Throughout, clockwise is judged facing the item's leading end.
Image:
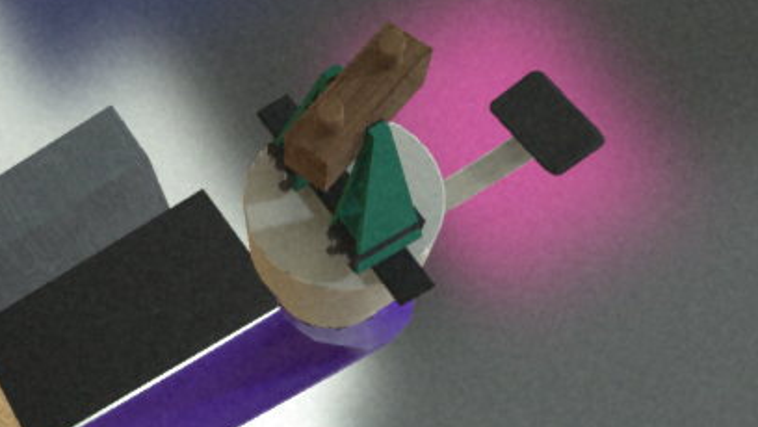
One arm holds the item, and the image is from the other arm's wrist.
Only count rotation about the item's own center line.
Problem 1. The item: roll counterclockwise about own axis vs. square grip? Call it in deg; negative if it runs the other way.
+17
